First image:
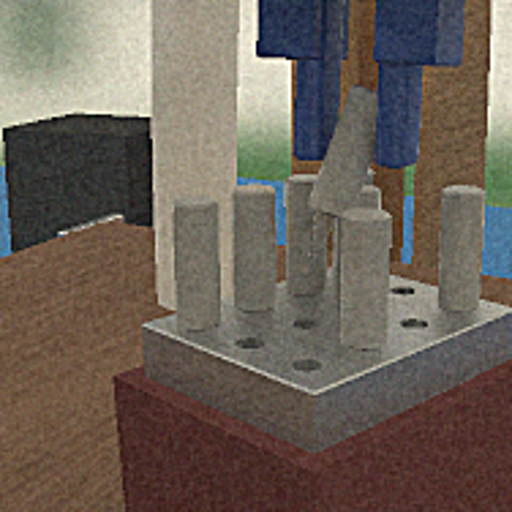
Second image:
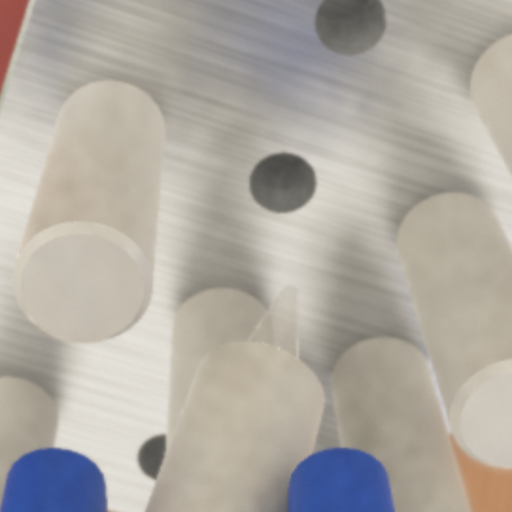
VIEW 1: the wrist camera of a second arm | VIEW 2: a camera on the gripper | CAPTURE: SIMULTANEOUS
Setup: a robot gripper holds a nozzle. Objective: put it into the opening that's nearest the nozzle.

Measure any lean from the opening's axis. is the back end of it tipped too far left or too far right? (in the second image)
left
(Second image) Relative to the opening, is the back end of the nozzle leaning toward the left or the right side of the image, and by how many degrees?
Toward the left side, 17 degrees
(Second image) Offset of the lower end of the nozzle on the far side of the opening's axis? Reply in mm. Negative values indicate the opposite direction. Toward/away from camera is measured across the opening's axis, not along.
4
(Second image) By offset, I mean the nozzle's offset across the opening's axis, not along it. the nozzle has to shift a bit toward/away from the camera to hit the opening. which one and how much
toward, 4 mm
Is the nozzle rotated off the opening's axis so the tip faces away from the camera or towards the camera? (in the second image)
Towards
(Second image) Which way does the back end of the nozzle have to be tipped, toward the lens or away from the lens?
Toward the lens
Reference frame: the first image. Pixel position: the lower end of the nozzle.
[312, 256]
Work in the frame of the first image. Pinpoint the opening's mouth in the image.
[306, 324]
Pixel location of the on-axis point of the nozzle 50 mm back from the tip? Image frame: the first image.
[363, 119]
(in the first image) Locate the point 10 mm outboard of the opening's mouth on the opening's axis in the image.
[306, 296]
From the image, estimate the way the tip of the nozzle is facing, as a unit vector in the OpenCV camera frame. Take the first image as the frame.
[-0.35, 0.91, 0.22]
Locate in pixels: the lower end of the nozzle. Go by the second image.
[291, 289]
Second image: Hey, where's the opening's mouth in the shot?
[282, 183]
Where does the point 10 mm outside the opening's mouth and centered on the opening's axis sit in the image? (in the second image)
[287, 215]
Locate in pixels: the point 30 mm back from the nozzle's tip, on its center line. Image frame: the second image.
[232, 476]
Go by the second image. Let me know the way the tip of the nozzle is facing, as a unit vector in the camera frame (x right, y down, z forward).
[0.27, -0.57, 0.77]
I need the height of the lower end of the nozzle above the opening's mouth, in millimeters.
23 mm
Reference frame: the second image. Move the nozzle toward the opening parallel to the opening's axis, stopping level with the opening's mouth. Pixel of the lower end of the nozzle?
[280, 207]
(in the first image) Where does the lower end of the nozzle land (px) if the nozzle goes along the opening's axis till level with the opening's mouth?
[311, 320]
